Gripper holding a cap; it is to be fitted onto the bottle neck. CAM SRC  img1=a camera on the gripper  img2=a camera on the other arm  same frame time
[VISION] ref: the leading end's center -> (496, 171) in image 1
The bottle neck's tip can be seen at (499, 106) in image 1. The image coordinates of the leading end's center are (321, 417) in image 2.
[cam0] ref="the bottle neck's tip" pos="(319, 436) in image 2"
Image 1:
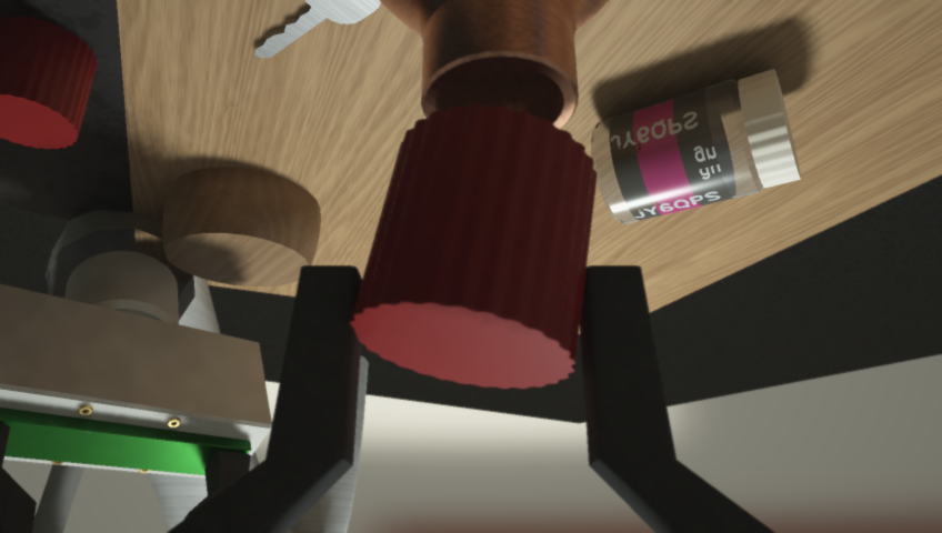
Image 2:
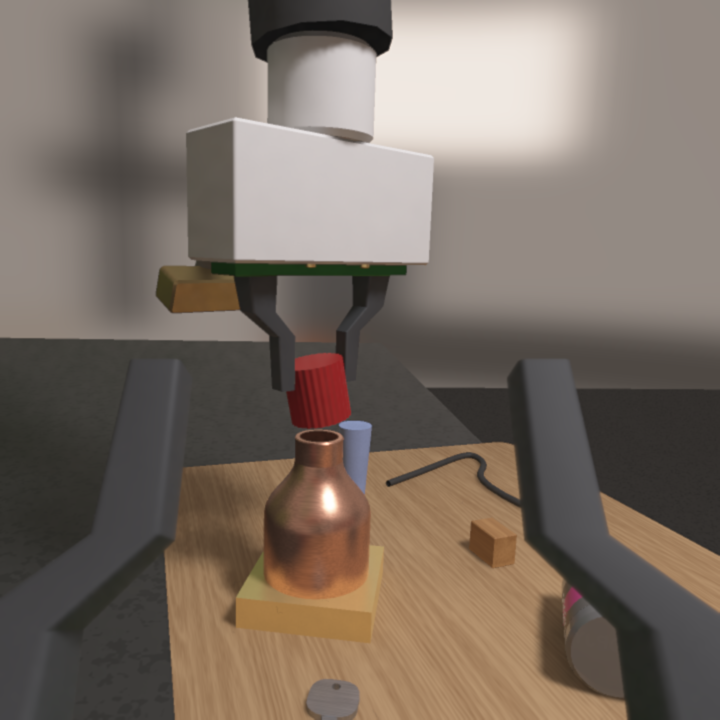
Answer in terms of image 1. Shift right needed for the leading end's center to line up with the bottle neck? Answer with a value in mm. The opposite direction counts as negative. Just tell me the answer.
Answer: 0.6
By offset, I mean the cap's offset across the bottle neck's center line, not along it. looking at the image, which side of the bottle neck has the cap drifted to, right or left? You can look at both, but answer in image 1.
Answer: left
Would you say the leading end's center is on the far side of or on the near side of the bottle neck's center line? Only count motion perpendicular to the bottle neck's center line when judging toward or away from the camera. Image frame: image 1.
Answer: far side
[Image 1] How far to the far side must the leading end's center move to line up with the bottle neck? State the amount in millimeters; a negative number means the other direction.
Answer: -2.0
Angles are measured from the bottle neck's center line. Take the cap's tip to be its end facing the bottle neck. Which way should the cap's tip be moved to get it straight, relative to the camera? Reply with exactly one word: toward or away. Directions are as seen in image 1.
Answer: toward
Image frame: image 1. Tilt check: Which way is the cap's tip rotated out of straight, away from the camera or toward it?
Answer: The tip is rotated 4.4° away from the camera.
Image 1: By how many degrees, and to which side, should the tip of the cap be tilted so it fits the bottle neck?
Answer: 10.2° to the left
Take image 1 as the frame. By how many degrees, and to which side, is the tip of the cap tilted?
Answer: 10.2° to the right
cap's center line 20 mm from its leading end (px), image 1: (474, 283)
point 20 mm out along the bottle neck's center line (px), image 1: (501, 216)
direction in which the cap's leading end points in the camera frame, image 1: [0.18, -0.88, 0.44]
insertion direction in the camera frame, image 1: [0.00, -0.92, 0.38]
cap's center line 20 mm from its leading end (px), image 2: (315, 381)
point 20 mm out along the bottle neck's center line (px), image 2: (320, 399)
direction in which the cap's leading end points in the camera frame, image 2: [0.15, 0.96, 0.24]
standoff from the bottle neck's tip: 10.9 mm
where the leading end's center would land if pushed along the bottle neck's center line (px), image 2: (320, 437)
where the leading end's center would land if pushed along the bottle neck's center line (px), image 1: (495, 114)
